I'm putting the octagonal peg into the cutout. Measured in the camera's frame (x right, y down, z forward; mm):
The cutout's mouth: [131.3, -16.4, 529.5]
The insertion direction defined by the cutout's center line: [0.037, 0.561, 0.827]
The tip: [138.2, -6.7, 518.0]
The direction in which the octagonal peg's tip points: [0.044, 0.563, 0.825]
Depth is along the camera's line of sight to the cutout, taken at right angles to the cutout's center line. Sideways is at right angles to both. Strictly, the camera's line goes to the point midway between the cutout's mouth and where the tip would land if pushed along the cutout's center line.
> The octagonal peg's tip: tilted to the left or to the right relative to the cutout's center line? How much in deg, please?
0.4° right
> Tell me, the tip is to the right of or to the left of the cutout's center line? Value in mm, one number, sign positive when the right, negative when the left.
+11.9
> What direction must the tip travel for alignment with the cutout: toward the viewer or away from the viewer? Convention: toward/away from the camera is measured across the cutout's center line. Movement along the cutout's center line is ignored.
Away
